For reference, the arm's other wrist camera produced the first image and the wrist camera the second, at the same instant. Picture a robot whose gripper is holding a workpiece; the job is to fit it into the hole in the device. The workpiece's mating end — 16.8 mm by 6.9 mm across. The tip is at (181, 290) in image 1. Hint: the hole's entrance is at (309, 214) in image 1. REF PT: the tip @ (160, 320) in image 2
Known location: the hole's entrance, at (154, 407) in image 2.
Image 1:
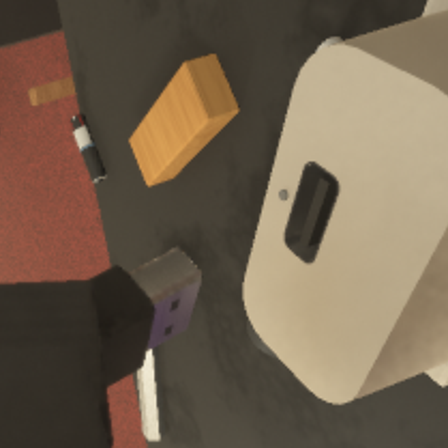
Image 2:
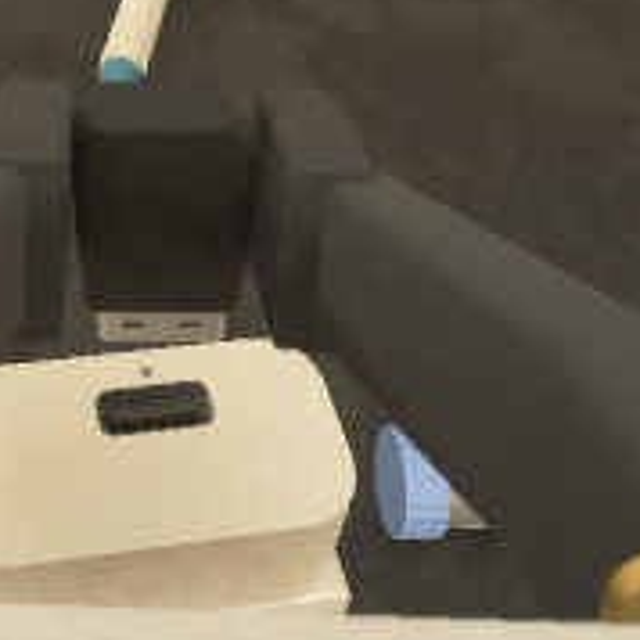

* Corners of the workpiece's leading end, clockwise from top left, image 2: (99, 298), (221, 297), (224, 342), (98, 342)
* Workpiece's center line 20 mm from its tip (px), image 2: (161, 233)
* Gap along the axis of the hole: 27.5 mm
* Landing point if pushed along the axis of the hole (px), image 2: (148, 436)
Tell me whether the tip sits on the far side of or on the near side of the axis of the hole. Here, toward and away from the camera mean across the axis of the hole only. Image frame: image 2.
Near side
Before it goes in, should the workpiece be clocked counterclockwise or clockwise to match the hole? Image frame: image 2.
counterclockwise
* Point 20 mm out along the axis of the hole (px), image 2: (163, 325)
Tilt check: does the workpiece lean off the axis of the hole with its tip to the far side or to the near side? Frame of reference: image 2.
Far side
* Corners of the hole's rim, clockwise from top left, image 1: (308, 159), (341, 182), (311, 266), (283, 242)
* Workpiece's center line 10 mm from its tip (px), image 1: (130, 318)
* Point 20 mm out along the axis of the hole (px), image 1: (207, 250)
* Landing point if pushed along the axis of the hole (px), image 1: (326, 239)
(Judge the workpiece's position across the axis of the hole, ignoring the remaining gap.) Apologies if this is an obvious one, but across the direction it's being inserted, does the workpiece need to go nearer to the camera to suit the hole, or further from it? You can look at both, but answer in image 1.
further
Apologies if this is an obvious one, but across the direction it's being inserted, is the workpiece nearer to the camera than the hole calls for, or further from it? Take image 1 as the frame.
nearer
